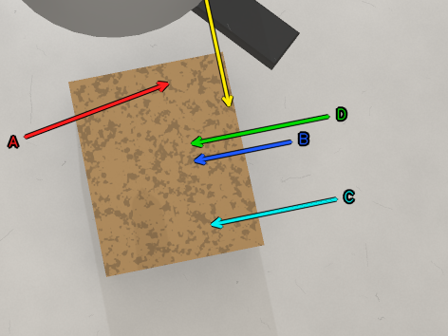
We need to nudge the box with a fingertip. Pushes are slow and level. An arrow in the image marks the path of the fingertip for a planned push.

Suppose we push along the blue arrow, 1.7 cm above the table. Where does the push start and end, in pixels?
From (290, 141) to (196, 160)

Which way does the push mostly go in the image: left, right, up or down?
left

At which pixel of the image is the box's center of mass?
(164, 165)

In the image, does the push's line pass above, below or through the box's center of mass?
Through it

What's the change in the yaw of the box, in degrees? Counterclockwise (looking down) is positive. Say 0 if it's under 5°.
0
